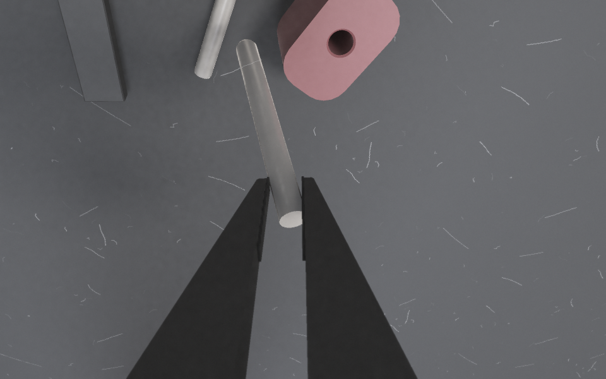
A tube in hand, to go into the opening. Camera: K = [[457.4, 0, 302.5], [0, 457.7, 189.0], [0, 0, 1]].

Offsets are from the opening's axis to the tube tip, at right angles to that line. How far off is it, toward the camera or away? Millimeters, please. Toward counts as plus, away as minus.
+10.0 mm
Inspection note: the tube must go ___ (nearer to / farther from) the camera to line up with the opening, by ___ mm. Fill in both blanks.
Farther from, 10.0 mm
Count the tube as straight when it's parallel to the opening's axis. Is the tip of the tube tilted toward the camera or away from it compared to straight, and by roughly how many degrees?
Toward the camera, 16°
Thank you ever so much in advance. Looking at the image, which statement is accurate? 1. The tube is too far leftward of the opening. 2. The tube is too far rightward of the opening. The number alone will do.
1
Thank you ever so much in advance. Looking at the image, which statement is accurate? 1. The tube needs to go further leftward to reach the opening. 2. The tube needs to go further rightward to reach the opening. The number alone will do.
2
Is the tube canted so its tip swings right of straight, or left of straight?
Left
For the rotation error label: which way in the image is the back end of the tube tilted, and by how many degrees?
Right, 4°
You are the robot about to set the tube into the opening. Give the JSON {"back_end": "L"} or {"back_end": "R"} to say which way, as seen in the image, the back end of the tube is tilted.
{"back_end": "R"}
